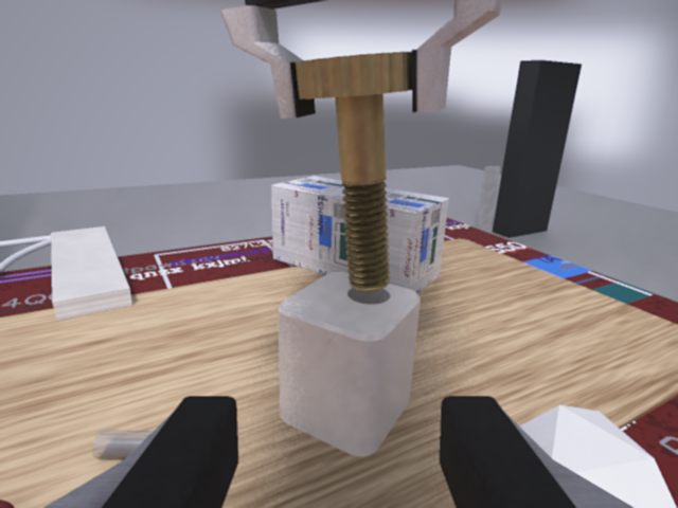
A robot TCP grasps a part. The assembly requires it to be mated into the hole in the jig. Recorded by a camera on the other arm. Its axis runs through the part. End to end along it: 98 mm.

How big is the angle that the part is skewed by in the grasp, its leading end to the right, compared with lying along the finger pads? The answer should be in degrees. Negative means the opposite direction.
0
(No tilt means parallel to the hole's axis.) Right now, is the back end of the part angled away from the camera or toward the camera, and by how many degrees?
Toward the camera, 2 degrees
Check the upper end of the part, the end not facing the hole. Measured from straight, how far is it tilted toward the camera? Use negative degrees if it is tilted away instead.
2°
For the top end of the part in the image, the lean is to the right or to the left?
left
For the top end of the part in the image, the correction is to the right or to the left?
right
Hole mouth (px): [368, 294]
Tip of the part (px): [369, 282]
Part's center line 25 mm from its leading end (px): [366, 233]
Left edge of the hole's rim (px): [347, 293]
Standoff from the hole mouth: 6.2 mm
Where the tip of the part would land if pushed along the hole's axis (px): [368, 294]
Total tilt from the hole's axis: 6 degrees
